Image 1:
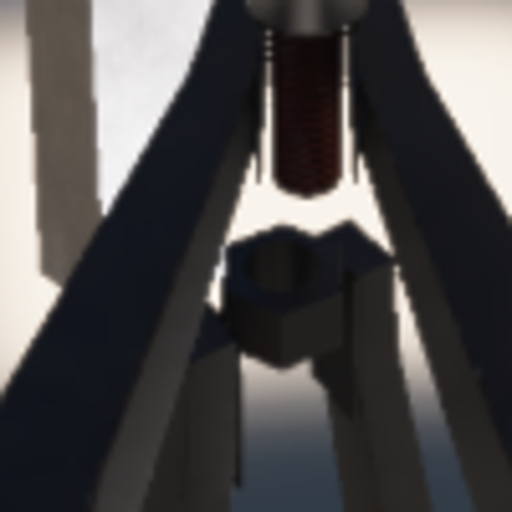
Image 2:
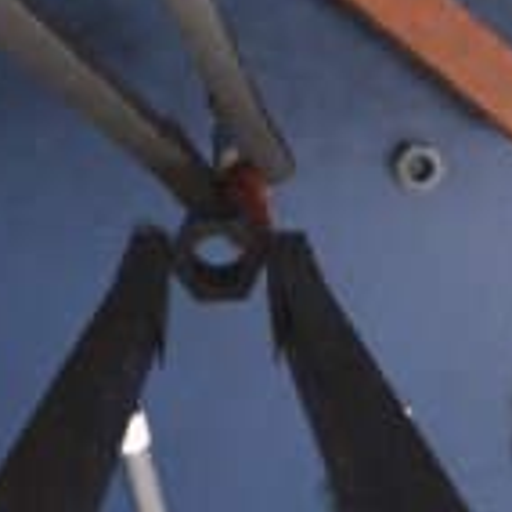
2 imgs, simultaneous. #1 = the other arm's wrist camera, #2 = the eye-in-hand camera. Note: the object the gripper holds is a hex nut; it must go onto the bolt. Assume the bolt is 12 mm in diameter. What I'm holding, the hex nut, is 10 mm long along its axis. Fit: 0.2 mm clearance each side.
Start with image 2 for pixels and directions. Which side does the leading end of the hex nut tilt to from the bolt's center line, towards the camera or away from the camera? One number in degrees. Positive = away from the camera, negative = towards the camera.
2
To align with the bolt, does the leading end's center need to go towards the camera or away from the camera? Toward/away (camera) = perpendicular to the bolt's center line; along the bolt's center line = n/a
away
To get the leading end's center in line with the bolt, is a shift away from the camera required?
yes
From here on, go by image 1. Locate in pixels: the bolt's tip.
(306, 177)
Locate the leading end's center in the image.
(282, 265)
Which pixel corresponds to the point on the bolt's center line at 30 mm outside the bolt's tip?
(307, 328)
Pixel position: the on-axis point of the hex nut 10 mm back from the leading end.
(283, 318)
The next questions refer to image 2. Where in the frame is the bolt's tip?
(249, 232)
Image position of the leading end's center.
(219, 240)
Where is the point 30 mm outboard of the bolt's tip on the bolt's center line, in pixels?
(254, 303)
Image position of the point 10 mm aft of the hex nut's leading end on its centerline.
(218, 262)
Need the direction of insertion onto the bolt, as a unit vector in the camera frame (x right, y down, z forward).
[-0.03, -0.27, 0.96]
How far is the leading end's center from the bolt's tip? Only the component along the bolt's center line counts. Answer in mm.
10.8 mm
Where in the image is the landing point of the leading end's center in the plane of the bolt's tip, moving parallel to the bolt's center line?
(218, 218)
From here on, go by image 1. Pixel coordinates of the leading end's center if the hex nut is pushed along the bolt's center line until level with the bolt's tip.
(282, 207)
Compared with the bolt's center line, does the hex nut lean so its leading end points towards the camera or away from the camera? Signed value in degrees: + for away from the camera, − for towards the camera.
2
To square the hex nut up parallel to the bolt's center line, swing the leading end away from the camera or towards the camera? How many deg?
2 degrees towards
